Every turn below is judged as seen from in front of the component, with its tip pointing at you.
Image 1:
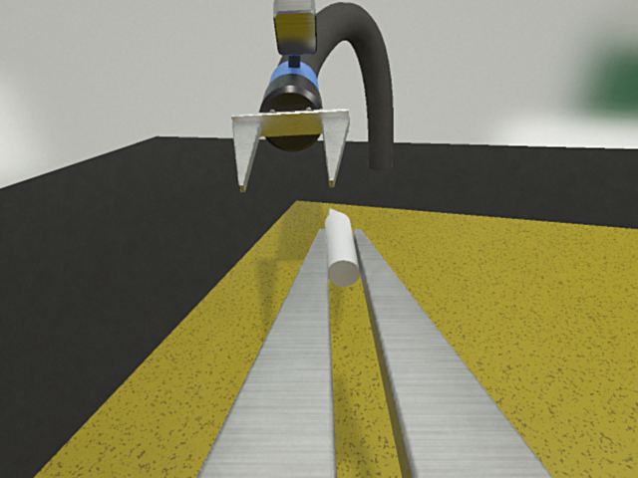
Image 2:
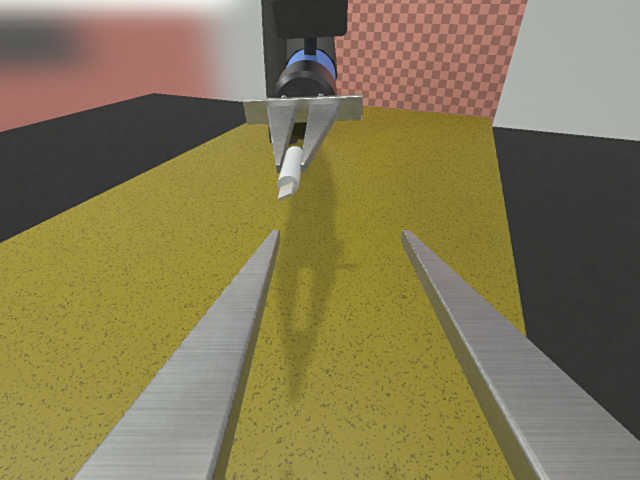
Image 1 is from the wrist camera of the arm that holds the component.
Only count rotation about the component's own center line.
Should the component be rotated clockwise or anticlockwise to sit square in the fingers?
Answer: Clockwise

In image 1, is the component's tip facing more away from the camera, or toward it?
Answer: Away
